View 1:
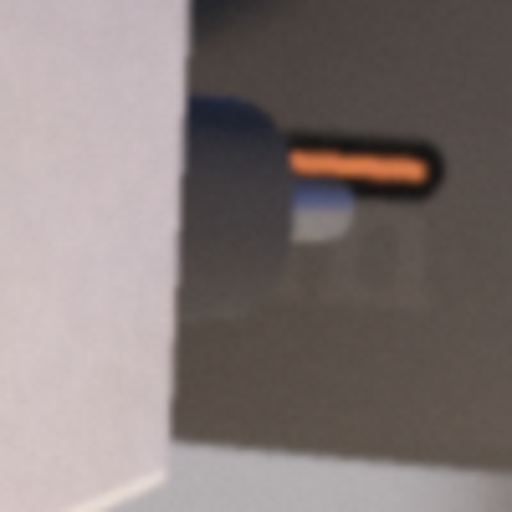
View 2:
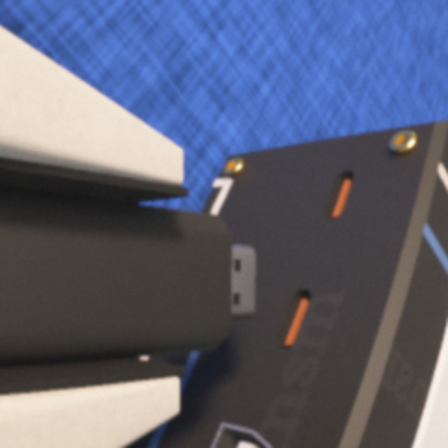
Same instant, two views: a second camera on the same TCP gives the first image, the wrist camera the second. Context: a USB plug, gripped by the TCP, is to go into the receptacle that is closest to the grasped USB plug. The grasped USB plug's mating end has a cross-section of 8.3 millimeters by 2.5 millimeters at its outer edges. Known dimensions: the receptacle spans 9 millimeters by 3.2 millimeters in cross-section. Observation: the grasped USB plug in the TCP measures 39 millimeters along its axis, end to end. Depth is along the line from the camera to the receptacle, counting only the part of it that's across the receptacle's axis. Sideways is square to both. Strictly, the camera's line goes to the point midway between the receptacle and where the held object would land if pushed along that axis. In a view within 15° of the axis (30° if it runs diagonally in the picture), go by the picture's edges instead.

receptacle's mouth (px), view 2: (292, 318)
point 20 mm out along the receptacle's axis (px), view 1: (298, 145)
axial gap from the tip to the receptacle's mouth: 12 mm
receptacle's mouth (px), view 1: (352, 165)

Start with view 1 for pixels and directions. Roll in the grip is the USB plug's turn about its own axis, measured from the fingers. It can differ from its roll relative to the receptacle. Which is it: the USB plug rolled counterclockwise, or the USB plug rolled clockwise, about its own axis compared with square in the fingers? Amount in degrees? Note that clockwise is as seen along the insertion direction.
0 deg

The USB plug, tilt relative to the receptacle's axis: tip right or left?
right

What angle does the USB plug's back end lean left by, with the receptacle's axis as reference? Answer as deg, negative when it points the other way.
31
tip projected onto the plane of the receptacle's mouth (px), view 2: (301, 332)
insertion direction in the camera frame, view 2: [0.61, 0.58, 0.54]
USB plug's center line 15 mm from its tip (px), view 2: (146, 280)
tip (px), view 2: (247, 282)
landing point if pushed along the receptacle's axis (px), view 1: (312, 207)

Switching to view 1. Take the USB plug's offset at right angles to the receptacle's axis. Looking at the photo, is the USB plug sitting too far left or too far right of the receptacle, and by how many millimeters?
Too far left, 2 mm

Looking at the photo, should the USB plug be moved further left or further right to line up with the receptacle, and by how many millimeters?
Further right, 2 mm
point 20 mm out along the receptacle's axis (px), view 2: (198, 229)
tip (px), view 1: (276, 204)

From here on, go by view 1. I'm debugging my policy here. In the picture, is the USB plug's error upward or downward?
Downward
